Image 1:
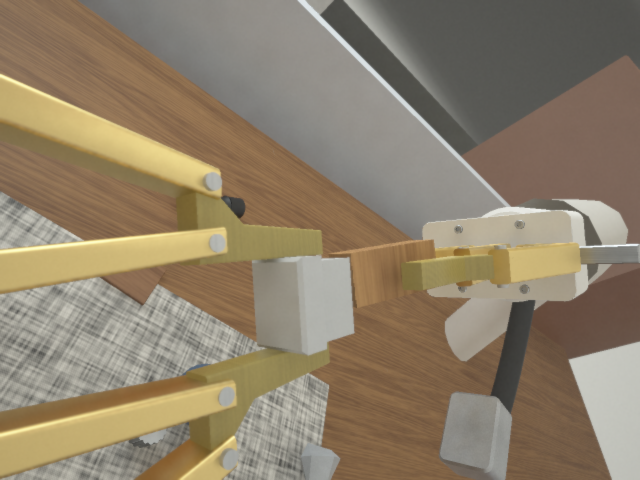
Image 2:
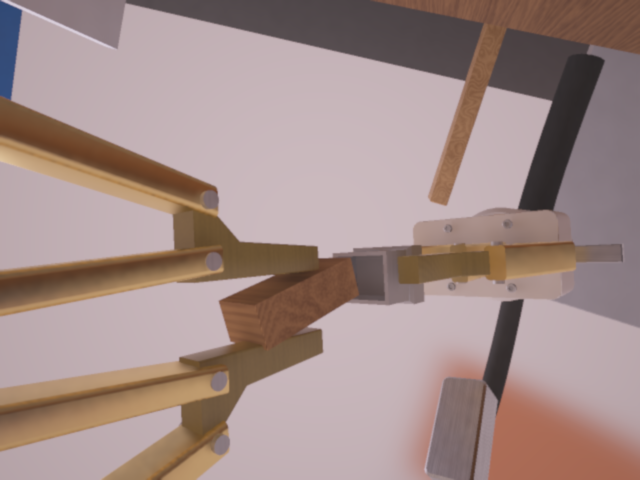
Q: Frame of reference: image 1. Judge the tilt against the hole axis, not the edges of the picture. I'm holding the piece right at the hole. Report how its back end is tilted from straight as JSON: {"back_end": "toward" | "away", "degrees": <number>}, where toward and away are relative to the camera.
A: {"back_end": "toward", "degrees": 16}

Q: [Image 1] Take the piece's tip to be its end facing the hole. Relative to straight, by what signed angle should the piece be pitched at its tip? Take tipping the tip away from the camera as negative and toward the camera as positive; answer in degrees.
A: +16°

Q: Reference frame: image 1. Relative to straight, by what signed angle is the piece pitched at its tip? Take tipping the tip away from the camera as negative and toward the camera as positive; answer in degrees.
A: -16°

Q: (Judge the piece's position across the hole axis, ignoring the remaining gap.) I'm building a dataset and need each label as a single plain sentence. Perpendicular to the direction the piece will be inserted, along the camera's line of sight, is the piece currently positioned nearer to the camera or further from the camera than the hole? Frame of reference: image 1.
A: It is positioned further from the camera.

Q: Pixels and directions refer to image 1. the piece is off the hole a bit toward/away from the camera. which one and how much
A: away, 0.9 mm

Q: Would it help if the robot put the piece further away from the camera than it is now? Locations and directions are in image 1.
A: No

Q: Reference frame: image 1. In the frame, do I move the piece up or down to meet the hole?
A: down

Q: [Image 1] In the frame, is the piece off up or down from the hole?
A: up

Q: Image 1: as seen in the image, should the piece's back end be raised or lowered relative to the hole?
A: it should be lowered.
